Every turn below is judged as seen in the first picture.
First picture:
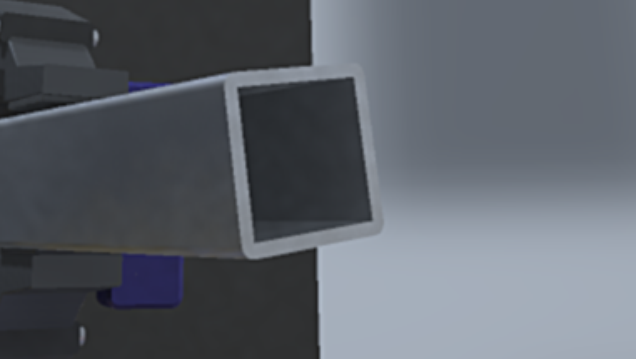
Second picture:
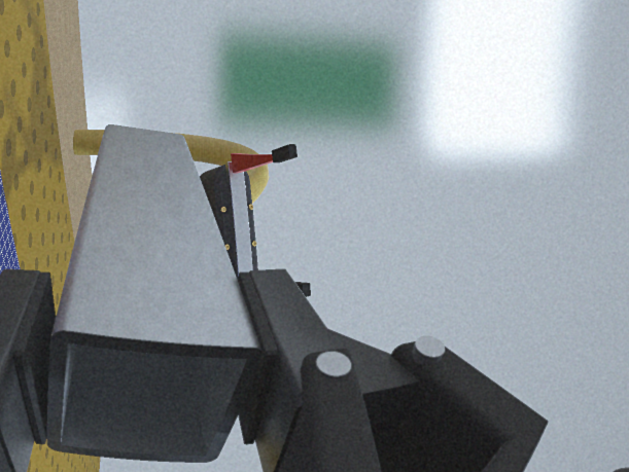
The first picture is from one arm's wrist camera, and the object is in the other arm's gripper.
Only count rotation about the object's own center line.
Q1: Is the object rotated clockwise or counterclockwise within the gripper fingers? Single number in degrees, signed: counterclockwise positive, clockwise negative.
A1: 8.8
